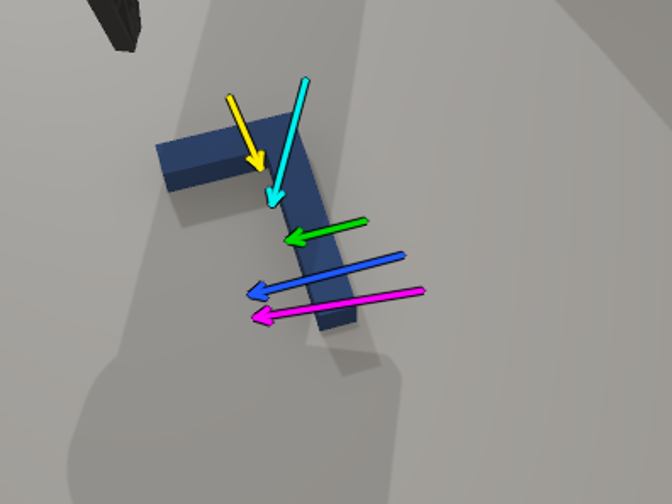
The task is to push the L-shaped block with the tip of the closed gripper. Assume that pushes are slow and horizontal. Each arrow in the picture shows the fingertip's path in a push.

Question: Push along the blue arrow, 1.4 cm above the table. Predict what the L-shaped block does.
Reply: It slides, and turns clockwise by about 35° (seen from above).
